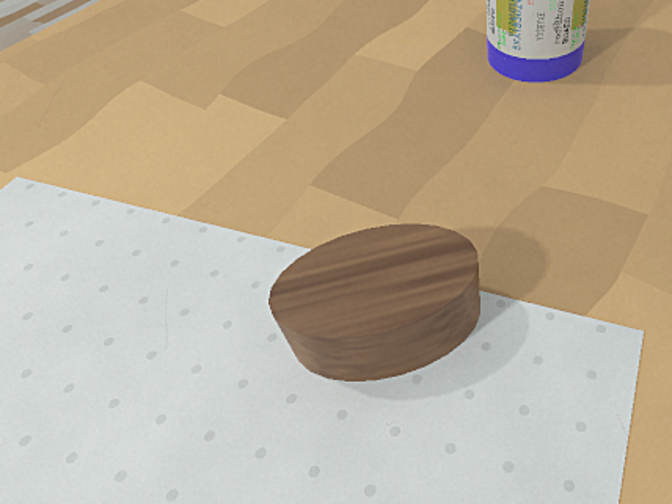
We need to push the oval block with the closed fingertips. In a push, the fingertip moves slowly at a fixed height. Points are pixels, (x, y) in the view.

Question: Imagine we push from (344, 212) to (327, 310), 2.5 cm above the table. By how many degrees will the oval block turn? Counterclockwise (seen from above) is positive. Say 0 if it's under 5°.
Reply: 43

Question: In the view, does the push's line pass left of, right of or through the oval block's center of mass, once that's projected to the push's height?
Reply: Left of it

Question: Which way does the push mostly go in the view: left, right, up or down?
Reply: down
